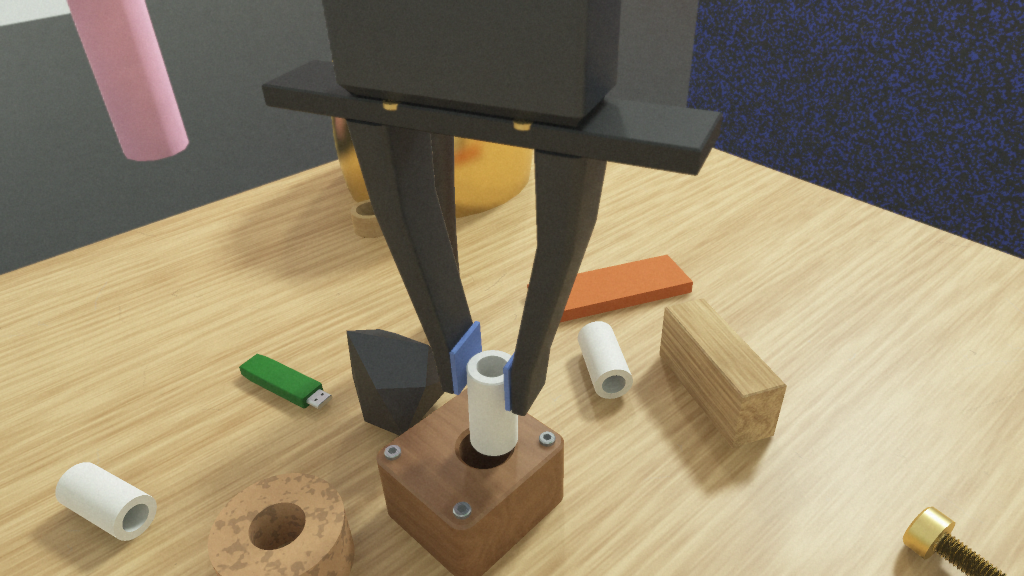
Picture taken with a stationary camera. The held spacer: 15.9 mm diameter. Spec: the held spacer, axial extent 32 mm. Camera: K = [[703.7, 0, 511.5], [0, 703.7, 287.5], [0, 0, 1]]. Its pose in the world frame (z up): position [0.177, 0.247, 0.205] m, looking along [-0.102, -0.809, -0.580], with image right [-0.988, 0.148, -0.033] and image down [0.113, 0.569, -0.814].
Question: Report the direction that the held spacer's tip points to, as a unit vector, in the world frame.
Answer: [0.03, -0.02, -1.00]
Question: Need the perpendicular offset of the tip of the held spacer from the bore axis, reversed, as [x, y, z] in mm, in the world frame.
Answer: [3.4, 1.8, 0.0]
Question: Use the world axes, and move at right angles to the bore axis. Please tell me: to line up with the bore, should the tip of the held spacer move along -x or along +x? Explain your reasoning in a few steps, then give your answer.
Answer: Move right ≈ -3.3 mm, along [-1.00, 0.07, 0.00]
Move farther from the camera ≈ -2.1 mm, along [-0.07, -1.00, 0.00]
x: -3.3 × -1.0 + -2.1 × -0.07 = 3.4 mm
Answer: +x
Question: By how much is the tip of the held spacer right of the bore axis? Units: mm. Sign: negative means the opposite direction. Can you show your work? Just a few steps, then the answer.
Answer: Tip at (494, 437), bore at (484, 445)
Gap along the axis ≈ 1.5 mm
Pushed straight in, it lands at (494, 440)
Its miss has a component of 9.9 px right
Scale that way ≈ 3.01 px/mm
Offset = 9.9 / 3.01 = 3.3 mm
Answer: 3.3
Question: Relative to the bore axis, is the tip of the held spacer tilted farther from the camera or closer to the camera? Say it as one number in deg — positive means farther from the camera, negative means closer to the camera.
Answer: 1
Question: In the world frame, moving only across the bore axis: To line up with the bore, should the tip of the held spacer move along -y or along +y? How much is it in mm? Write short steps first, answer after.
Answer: Move right ≈ -3.3 mm, along [-1.00, 0.07, 0.00]
Move farther from the camera ≈ -2.1 mm, along [-0.07, -1.00, 0.00]
y: -3.3 × 0.07 + -2.1 × -1.0 = 1.9 mm
Answer: +y, 1.9 mm
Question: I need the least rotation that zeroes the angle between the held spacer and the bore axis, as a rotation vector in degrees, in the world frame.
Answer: [1, 2, 0]
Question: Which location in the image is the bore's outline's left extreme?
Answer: (458, 448)
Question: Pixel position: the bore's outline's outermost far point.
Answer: (483, 426)
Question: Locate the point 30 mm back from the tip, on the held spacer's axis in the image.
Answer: (492, 370)
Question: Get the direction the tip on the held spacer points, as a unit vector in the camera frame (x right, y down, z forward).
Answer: [0.00, 0.81, 0.59]
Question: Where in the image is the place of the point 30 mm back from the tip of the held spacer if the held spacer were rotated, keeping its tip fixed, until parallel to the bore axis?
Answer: (489, 369)
